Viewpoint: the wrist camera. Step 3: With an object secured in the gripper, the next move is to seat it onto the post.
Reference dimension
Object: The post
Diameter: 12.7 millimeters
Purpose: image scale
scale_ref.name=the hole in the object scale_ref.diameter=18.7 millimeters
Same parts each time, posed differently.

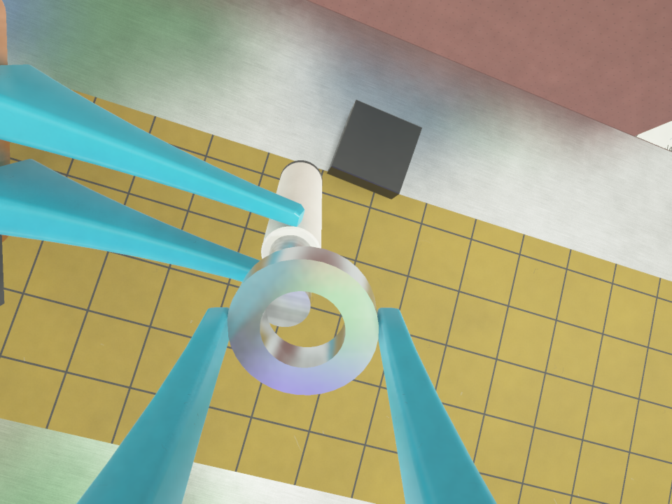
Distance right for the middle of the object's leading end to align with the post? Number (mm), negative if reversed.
-5.4

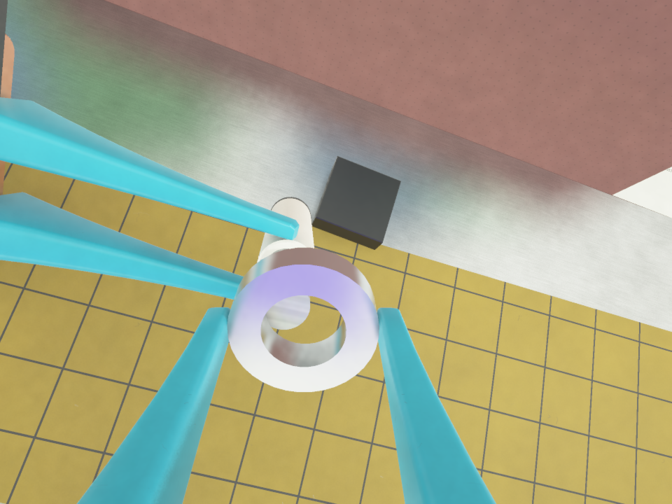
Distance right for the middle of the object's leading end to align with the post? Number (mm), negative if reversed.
-5.1

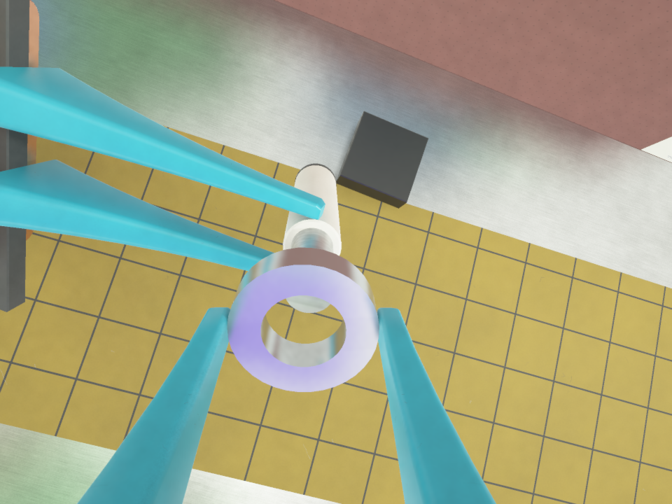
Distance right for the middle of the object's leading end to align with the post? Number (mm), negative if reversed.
+0.8
